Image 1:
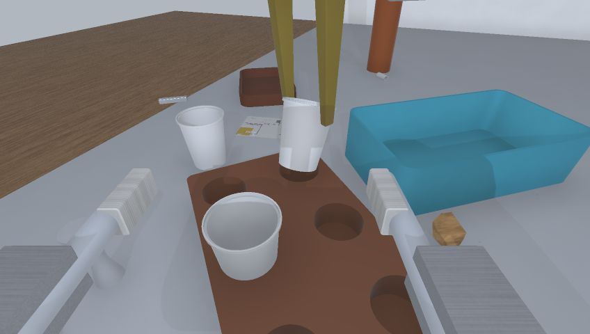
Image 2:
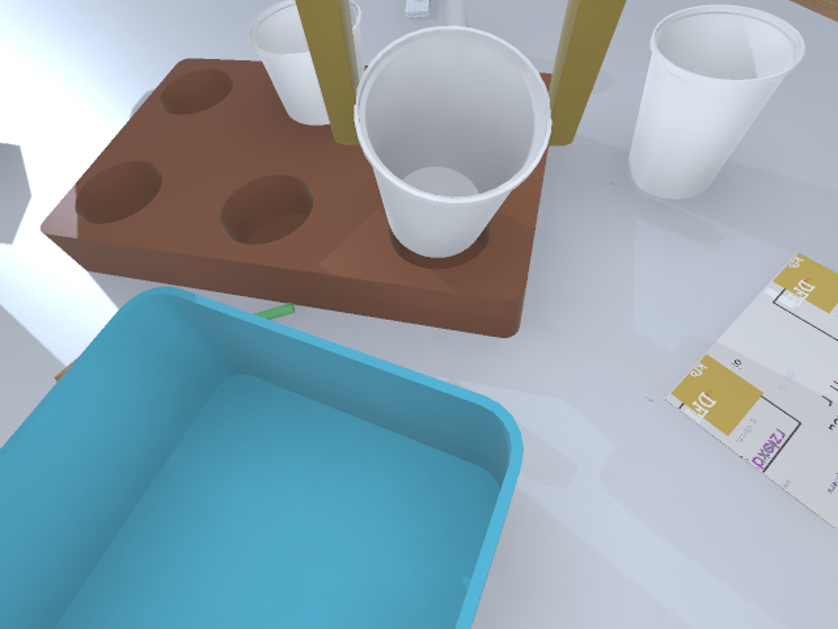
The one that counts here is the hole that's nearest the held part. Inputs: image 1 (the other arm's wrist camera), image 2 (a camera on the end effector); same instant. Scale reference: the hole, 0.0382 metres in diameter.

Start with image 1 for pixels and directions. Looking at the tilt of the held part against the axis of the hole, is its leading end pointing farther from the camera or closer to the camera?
Closer

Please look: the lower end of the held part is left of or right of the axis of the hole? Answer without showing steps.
Left

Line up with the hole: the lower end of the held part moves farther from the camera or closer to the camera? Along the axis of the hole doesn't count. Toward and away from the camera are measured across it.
Farther
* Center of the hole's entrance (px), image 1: [298, 169]
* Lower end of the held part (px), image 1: [297, 164]
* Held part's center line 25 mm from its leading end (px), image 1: [302, 138]
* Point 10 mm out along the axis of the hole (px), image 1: [298, 160]
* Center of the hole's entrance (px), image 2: [440, 227]
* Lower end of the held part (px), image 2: [436, 210]
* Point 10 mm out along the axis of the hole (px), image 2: [438, 208]
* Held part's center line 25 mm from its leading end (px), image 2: [442, 176]
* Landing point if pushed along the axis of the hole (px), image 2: [437, 223]
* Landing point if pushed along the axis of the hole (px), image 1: [297, 170]

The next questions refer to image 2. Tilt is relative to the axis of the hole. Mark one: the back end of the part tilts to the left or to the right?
right

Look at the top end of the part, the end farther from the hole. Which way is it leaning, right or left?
Right
